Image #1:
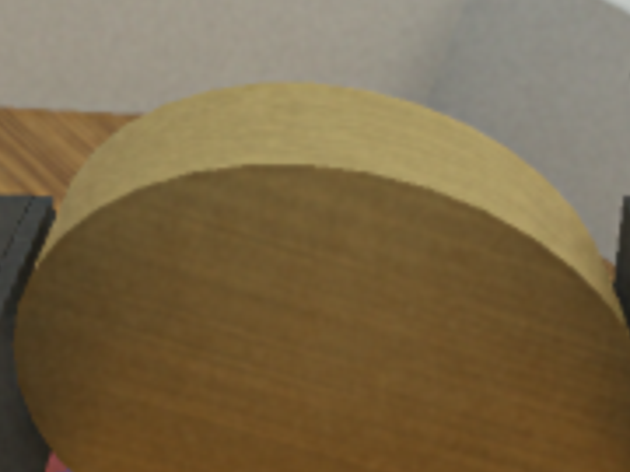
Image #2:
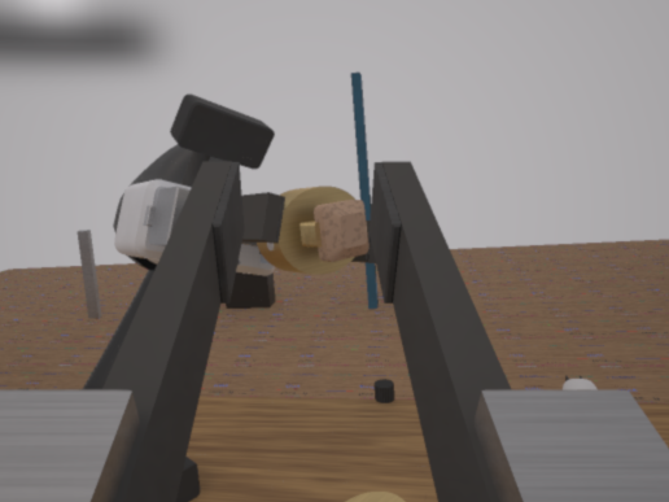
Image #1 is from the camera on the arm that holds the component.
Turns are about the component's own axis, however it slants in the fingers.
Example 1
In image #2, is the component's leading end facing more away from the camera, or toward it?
Toward

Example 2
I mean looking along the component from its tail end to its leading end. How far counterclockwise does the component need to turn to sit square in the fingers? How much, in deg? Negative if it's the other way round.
+19

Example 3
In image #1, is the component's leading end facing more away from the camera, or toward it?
Away

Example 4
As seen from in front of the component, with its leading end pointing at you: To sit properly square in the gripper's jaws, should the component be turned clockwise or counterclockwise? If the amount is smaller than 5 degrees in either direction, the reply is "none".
Clockwise

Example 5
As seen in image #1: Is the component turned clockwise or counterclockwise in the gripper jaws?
Clockwise
